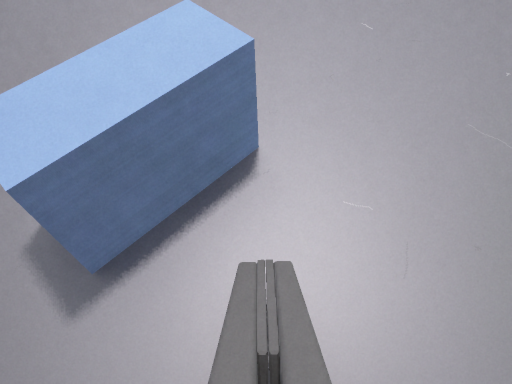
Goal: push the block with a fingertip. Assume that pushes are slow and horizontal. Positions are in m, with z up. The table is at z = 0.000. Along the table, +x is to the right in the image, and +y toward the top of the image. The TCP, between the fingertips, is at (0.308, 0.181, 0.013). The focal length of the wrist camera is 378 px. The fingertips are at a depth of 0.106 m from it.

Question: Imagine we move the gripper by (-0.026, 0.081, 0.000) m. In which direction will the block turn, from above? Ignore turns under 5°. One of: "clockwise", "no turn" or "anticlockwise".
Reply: anticlockwise

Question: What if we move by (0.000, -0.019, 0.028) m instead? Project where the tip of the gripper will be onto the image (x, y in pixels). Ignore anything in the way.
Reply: (265, 315)

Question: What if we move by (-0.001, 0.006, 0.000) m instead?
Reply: (260, 259)
